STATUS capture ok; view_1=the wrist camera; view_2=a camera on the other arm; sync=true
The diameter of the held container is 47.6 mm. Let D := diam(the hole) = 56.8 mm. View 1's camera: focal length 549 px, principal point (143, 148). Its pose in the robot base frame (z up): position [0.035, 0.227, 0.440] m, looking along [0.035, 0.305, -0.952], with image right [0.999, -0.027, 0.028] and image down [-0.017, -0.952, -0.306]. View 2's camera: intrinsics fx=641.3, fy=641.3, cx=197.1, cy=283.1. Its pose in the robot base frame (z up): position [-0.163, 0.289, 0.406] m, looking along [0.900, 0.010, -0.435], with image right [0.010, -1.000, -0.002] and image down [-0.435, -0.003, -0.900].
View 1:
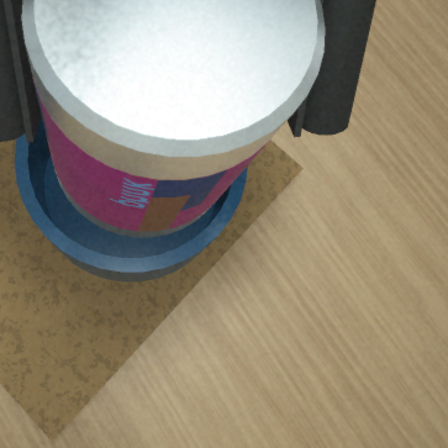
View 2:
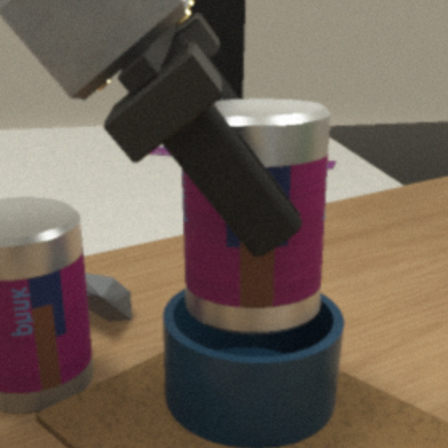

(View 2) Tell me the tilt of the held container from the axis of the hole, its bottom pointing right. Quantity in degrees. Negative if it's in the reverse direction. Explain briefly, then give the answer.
Bottom at (252, 306)
50 mm back along its center line: (253, 168)
If it were straight, that would be at (257, 170)
The difference has a component of 4.1 px left
At about 3.08 px/mm, that's 4.1 / 3.08 = 1.3 mm
Its back end leans asin(1.3 / 50) = 1° that way, so its bottom points right
So: 1

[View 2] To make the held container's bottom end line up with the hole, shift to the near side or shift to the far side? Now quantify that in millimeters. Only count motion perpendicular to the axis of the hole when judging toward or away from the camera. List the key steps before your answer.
View 2: bottom at (252, 306), hole at (252, 313)
View 1: bottom at (141, 151), hole at (131, 153)
Let g be the gap along the axis, d the offset away from view 2's camera, and s the offset to the right in view 2
s ≈ -0.2 mm
In view 2 it looks 2.5 mm out along the axis: 0.88 g + 0.48 d = 2.5
In view 1 it looks 2.5 mm across the axis (right is positive): 1.0 d - 0.04 s = 2.5
Solving: g = 1.5 mm, d = 2.5 mm
So: near side, 2.5 mm

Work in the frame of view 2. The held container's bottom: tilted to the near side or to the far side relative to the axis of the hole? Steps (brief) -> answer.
If it were straight, the held container would be seen about 62° from end-on
It's seen about 65° from end-on
Its back end leans 65 - 62 = 3° to the far side, so its bottom points to the near side
So: near side
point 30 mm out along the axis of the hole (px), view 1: (133, 113)
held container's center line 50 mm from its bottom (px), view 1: (163, 65)
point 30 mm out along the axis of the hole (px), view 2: (255, 235)
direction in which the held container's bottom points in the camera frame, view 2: [0.02, 0.92, 0.38]
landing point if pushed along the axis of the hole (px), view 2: (252, 310)
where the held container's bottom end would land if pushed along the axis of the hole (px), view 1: (141, 153)

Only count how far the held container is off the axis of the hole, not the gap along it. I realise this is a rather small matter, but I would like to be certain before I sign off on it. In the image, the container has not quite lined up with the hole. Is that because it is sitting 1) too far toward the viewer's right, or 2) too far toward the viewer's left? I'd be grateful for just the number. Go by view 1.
1

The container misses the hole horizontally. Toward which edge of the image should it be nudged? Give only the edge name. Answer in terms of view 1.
left

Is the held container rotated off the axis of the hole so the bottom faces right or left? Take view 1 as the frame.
left

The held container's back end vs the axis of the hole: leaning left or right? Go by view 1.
right
